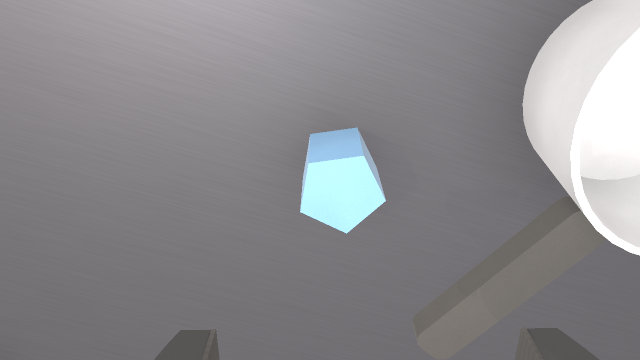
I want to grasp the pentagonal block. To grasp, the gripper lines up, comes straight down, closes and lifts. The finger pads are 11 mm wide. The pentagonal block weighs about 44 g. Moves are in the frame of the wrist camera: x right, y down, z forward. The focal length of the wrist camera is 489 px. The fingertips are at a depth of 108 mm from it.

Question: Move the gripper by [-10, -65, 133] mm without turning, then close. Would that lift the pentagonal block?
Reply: No

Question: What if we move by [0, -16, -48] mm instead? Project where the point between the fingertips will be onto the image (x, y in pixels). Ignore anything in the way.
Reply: [405, 350]

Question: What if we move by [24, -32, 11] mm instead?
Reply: [460, 198]

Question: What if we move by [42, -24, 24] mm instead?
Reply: [515, 227]
